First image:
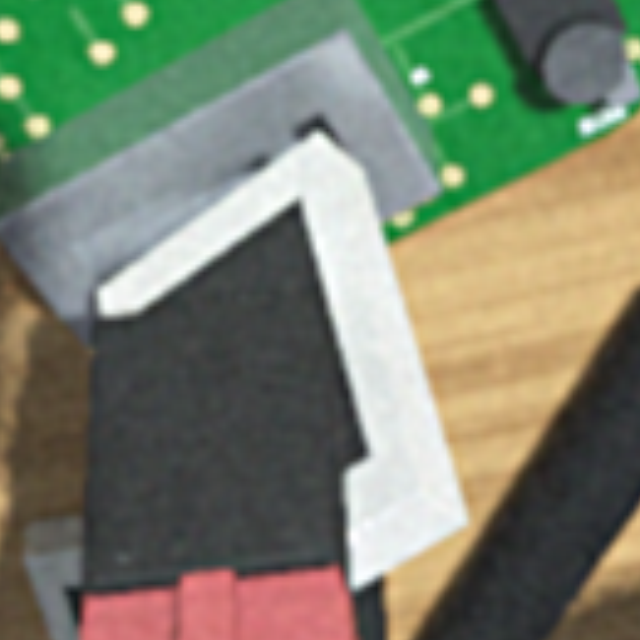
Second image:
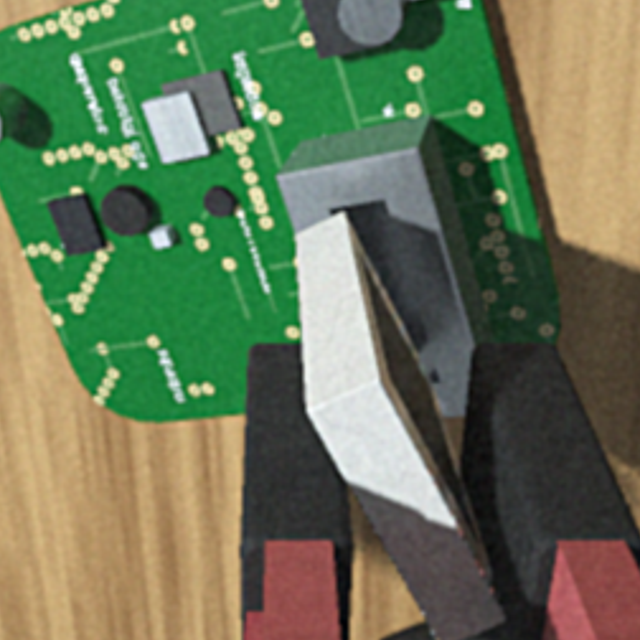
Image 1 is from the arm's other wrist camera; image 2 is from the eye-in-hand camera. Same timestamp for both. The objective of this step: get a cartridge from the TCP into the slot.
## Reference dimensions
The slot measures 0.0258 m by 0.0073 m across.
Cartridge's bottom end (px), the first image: (227, 229)
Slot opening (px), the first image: (214, 211)
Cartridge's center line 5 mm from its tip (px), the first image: (237, 272)
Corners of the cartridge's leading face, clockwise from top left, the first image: (98, 289), (318, 130), (361, 167), (144, 320)
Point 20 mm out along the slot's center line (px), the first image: (214, 339)
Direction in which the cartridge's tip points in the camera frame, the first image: [-0.19, -0.80, 0.57]
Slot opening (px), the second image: (385, 297)
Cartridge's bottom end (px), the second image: (365, 310)
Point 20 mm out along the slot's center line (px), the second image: (352, 393)
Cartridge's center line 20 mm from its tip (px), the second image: (385, 402)
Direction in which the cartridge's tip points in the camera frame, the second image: [0.00, -0.25, 0.97]
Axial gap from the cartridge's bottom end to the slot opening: 6 mm
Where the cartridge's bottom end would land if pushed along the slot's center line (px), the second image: (374, 285)
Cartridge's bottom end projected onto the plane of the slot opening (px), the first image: (226, 195)

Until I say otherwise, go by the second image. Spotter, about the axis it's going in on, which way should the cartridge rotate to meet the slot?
Clockwise

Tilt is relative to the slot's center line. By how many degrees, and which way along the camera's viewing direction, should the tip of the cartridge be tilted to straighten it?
10° toward the camera

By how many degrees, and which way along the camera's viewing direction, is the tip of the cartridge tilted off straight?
10° away from the camera

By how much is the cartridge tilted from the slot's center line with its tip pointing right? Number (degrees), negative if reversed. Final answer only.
-14

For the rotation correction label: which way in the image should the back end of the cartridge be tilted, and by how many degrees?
Left, 14°

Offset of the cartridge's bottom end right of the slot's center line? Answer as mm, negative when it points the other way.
-2

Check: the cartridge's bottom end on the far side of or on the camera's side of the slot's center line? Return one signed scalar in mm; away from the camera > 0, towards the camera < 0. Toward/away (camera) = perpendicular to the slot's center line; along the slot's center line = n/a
-1

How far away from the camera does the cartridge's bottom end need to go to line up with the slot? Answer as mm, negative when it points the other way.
1

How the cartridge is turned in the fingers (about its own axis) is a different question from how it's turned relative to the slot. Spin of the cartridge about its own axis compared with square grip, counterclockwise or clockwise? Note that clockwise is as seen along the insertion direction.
Counterclockwise
